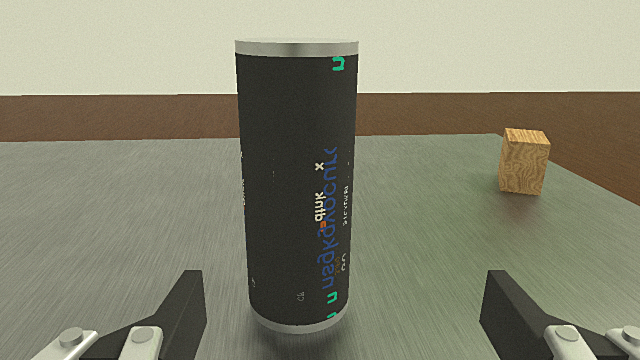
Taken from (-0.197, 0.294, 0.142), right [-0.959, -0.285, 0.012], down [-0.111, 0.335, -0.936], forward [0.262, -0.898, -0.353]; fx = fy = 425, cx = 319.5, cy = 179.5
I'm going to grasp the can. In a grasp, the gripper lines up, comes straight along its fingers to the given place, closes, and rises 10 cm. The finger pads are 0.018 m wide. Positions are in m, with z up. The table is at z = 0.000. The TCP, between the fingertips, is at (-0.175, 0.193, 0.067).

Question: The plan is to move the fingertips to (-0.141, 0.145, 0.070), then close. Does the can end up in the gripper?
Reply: No.
